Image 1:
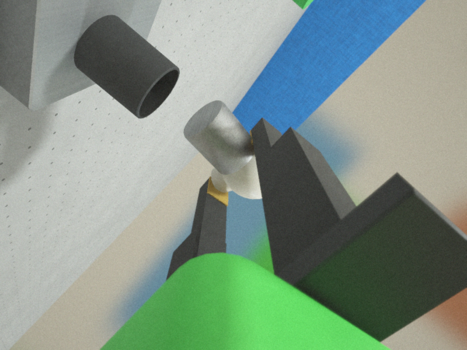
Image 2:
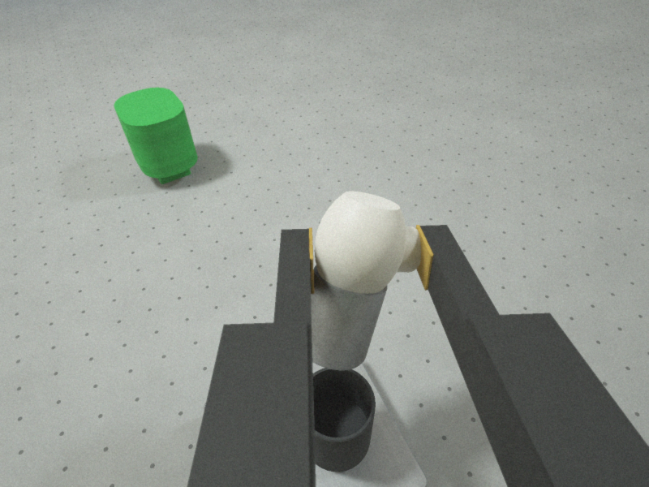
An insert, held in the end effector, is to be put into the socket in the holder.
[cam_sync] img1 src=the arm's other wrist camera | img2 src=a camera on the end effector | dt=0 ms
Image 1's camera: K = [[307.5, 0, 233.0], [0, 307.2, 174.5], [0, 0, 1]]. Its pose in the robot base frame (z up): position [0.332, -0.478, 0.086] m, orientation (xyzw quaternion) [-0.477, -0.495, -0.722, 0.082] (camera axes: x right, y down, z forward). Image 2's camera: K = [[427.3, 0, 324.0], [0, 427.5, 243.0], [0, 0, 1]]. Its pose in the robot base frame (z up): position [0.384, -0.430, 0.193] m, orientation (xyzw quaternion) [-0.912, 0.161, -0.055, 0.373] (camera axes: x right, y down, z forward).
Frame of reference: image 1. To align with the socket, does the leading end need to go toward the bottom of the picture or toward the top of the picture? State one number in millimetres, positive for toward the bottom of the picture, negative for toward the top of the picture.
4

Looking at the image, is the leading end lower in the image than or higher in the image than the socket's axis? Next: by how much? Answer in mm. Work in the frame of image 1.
4 mm higher

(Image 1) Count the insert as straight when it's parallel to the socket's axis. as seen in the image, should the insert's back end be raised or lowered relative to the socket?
it should be raised.

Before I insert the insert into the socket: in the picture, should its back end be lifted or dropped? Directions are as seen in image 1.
Lifted

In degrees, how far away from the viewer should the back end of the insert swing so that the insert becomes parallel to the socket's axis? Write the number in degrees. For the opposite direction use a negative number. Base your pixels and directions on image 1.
-29

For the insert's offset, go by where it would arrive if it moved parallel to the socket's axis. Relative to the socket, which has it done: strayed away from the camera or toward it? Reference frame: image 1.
away

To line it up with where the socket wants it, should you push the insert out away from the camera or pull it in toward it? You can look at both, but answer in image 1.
Pull in

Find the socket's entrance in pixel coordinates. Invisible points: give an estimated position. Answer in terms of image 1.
[159, 94]

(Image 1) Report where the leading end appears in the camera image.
[202, 117]

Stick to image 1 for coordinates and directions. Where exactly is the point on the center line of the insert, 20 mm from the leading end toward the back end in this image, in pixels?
[228, 147]

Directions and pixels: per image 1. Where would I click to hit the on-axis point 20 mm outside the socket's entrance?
[196, 124]

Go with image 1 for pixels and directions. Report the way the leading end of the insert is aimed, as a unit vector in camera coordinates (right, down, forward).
[-0.58, -0.61, -0.53]

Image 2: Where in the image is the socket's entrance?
[336, 401]

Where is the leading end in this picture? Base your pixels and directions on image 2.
[330, 348]

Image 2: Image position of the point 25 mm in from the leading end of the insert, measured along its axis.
[349, 281]

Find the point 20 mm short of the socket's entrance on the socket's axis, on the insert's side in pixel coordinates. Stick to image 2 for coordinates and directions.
[336, 373]

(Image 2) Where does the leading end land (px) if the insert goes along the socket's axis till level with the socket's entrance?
[331, 375]

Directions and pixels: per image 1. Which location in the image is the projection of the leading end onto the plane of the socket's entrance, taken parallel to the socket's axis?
[169, 90]

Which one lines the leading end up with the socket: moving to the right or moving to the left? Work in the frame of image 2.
right

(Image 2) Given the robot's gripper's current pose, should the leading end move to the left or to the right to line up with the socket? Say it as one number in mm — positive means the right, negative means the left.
2
